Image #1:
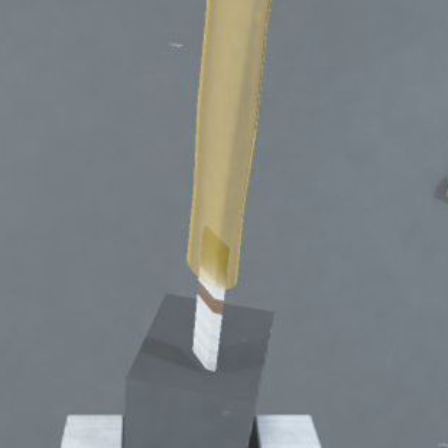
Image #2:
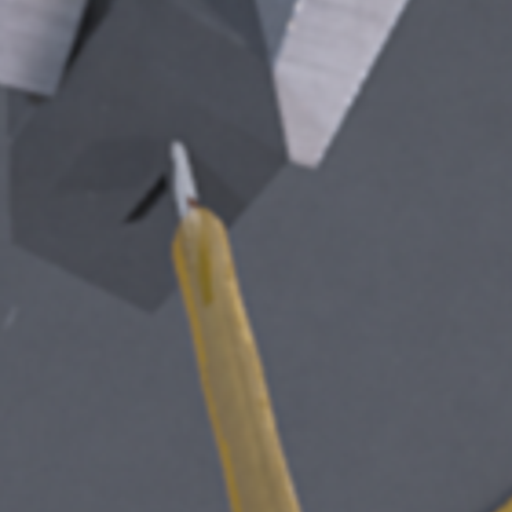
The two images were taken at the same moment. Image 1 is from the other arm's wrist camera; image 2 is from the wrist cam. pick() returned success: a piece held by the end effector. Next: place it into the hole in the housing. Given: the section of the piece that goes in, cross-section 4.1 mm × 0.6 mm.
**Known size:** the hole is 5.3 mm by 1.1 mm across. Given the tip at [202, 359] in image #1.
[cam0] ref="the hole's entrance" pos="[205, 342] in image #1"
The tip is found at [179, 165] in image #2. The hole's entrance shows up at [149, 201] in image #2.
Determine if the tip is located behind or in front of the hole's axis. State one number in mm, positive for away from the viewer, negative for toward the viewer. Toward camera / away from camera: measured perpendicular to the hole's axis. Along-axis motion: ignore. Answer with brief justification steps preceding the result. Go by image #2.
Image #2: tip at [179, 165], hole at [149, 201]
Image #1: tip at [202, 359], hole at [205, 342]
Let g be the gap along the axis, d the offset away from image #2's camera, and s the offset to the right in image #2
s ≈ 2.3 mm
In image #2 it looks -2.1 mm out along the axis: 0.6 g + 0.8 d - 0.01 s = -2.1
In image #1 it looks -1.6 mm out along the axis: 0.83 g + 0.47 d - 0.31 s = -1.6
Solving: g = 0.7 mm, d = -3.1 mm
Final answer: -3.1

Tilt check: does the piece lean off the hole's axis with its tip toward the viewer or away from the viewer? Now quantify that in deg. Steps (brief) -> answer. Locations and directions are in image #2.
If it were straight, the piece would be seen about 36° from end-on
It's seen about 32° from end-on
Its tail end leans 36 - 32 = 4° toward the viewer, so its tip points away from the viewer
Final answer: 4° away

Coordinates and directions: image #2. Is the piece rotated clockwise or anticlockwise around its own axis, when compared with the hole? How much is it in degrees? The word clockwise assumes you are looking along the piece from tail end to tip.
38° anticlockwise

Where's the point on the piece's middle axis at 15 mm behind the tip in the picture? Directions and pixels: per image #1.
[216, 217]

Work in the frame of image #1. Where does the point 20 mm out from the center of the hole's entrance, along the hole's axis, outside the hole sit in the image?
[229, 141]

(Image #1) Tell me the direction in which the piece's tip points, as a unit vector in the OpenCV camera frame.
[-0.02, 0.72, 0.69]

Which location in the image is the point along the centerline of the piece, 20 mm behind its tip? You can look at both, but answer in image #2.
[224, 348]

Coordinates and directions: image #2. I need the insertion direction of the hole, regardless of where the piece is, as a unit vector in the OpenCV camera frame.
[-0.11, -0.76, 0.65]

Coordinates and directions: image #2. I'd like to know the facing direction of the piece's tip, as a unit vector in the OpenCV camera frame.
[-0.16, -0.70, 0.69]

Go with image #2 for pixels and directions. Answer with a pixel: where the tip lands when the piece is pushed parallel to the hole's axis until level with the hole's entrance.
[178, 158]

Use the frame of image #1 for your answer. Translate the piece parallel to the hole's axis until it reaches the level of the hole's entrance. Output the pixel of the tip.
[201, 365]

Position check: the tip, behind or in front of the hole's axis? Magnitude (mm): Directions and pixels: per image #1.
4.0 mm in front

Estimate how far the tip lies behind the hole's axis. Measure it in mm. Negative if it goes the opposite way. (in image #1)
-4.0

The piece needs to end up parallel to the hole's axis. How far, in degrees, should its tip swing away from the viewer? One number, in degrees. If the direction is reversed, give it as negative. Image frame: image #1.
-5

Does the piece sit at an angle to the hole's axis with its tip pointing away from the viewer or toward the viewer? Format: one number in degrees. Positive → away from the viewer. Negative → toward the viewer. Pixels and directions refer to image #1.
5

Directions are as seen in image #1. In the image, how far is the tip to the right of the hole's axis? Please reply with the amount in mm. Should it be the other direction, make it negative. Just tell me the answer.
-0.1

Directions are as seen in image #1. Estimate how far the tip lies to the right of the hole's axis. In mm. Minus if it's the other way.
-0.1
